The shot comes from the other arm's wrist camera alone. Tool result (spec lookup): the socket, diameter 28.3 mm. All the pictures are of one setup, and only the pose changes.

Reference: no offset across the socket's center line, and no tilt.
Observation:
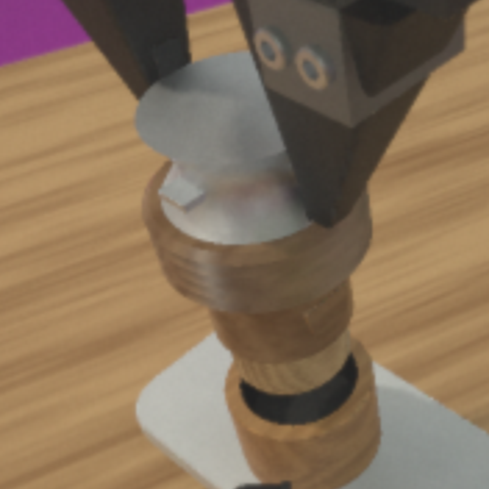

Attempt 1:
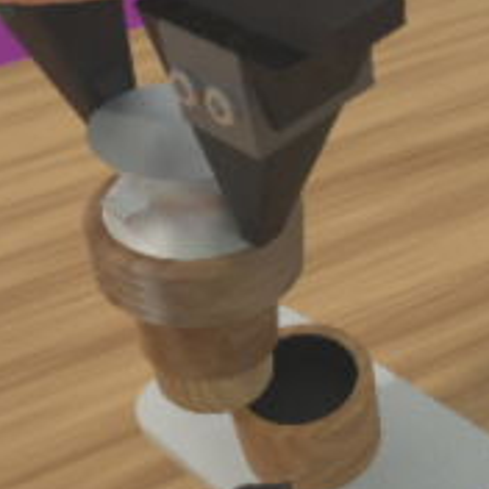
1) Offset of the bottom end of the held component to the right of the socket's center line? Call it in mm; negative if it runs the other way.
-19
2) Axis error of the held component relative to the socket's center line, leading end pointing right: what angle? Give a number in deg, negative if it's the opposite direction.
-8
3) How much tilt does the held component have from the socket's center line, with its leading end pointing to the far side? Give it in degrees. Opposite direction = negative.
-2
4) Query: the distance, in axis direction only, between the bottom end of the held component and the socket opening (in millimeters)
3

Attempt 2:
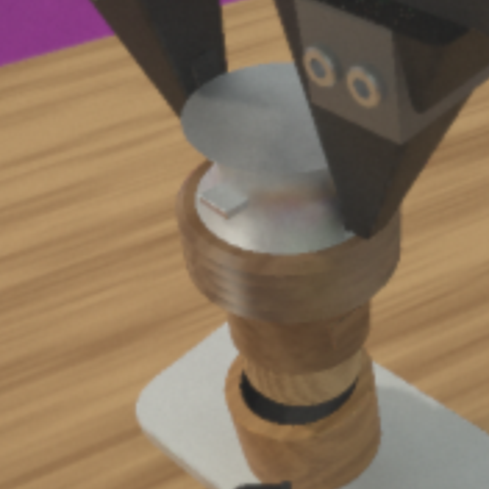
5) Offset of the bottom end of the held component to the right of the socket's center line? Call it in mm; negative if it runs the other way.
+2
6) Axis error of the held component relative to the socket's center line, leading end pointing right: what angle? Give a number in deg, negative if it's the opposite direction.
-5
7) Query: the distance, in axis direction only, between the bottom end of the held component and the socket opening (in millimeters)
9

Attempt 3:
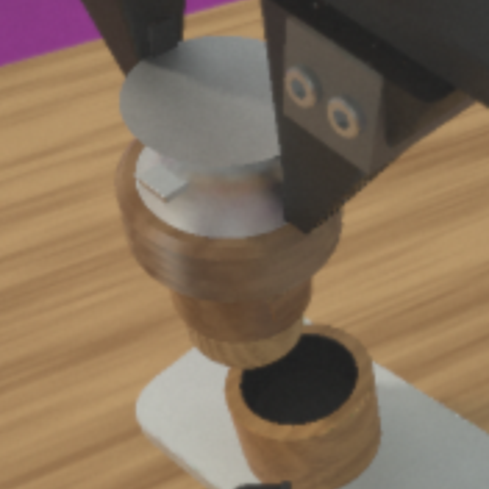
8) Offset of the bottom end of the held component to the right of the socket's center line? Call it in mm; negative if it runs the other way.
-9
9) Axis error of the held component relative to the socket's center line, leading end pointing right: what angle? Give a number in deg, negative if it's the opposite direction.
-6
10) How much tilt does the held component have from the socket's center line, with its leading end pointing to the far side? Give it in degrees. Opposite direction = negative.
+8
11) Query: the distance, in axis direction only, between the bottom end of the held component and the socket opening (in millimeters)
13

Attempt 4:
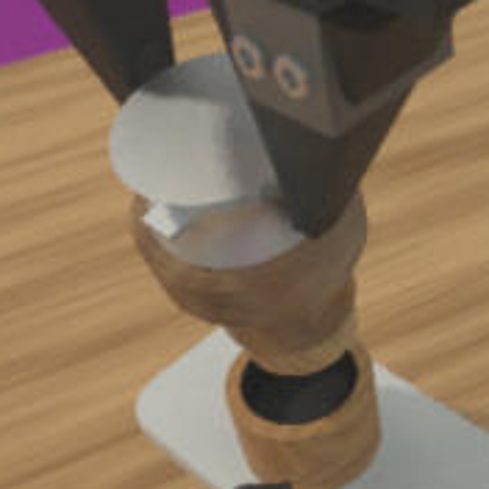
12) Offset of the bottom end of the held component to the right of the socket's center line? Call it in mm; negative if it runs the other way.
+3
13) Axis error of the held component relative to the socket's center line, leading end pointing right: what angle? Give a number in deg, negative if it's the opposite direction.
+7
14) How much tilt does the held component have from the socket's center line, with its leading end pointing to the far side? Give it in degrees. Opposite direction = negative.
+10
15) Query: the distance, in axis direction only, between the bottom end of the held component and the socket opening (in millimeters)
13

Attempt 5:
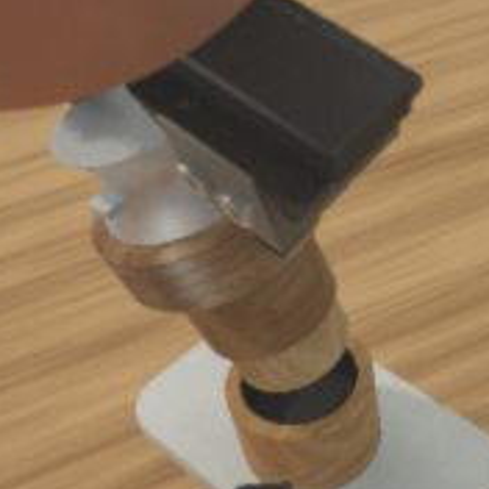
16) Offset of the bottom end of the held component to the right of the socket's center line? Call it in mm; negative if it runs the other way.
+1
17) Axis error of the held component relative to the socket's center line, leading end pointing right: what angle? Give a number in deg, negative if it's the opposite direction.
+14
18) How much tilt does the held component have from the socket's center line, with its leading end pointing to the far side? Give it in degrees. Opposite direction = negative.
-5
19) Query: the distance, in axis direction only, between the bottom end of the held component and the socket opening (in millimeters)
14

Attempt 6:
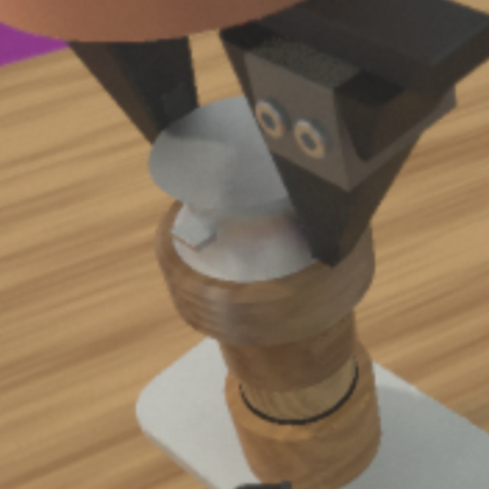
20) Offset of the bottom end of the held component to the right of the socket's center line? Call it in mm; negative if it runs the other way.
0
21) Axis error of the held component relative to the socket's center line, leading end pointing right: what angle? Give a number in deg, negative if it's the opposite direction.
0
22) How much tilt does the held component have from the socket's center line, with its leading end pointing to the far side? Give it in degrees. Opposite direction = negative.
0
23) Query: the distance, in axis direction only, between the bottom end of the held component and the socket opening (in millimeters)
0

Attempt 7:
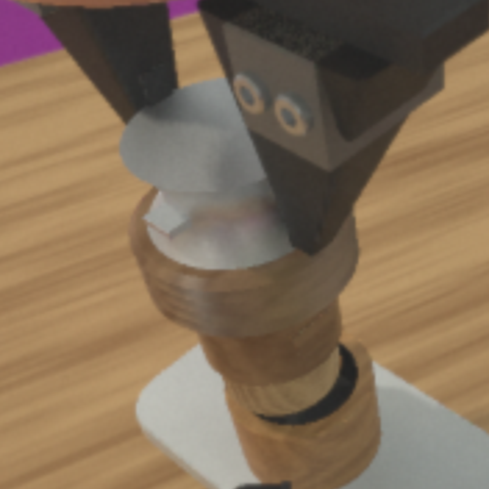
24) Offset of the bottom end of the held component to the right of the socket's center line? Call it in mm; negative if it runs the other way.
-3
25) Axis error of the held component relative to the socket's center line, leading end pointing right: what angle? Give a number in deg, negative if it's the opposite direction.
0
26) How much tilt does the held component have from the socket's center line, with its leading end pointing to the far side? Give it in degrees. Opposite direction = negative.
-1
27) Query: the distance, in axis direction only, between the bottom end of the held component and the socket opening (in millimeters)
6
